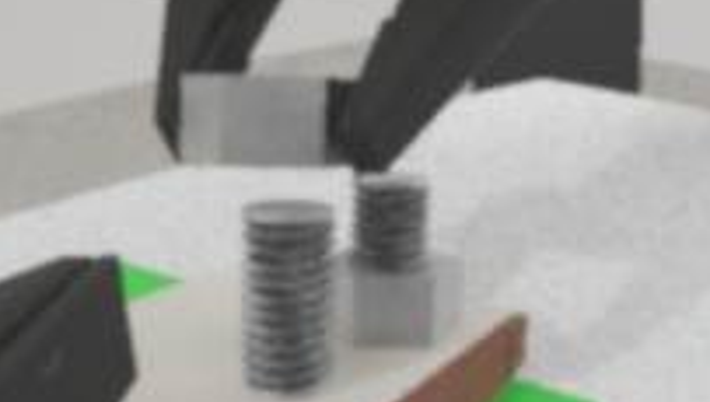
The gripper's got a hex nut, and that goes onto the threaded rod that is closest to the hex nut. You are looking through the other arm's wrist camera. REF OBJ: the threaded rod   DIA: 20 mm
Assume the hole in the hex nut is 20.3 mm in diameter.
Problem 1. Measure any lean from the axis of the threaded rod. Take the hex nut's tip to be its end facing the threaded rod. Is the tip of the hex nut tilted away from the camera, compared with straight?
No

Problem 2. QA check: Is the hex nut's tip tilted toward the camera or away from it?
The tip is tilted 4.3° toward the camera.

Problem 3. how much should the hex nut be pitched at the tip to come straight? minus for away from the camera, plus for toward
-4.3°

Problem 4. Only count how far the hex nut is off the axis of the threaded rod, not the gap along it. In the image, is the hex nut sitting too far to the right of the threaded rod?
No
